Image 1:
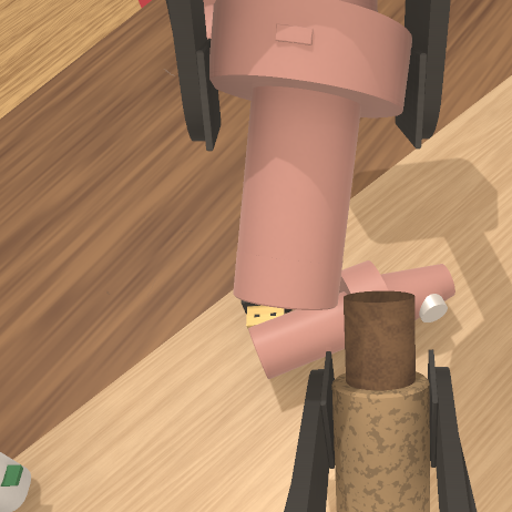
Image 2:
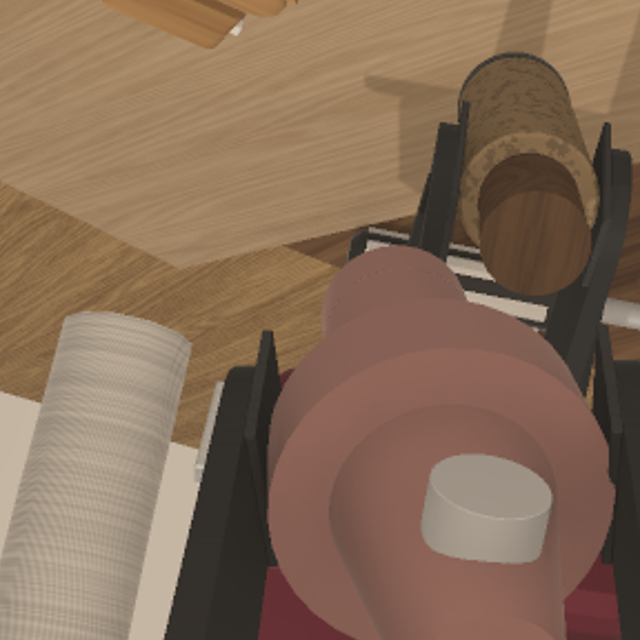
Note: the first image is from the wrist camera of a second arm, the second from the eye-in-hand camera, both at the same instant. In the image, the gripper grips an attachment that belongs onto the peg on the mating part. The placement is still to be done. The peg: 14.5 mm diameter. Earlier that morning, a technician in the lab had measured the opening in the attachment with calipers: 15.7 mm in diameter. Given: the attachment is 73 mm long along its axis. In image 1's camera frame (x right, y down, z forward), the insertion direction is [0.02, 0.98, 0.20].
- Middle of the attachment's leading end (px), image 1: (285, 299)
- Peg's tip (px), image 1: (379, 296)
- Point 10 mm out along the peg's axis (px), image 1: (378, 246)
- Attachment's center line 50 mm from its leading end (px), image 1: (316, 11)
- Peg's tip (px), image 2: (535, 244)
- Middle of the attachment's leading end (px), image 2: (394, 313)
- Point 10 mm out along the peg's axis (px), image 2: (540, 272)
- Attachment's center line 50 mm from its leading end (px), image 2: (447, 521)
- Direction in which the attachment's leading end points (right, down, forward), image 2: [-0.11, -0.33, 0.94]
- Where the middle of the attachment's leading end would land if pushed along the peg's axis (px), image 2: (394, 308)
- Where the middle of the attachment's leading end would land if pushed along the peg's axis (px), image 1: (286, 308)

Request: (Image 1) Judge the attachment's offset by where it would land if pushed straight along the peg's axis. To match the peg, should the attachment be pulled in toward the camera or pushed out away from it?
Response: Pushed out

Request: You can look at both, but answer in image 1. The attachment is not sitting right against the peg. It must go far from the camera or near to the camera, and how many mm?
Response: Far from the camera, by 10.1 mm.

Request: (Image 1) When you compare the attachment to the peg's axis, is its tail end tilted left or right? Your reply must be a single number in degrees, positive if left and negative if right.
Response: -9

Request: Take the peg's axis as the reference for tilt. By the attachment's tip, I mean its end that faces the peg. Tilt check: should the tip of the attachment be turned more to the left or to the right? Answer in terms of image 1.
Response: right

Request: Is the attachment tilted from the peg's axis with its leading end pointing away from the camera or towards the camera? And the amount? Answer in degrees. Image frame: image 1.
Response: Towards, 1°

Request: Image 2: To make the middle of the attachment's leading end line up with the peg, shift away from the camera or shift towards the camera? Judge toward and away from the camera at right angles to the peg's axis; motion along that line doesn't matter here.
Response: Towards

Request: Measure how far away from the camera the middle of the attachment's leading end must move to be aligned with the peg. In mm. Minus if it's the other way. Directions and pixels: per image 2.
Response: -9.0
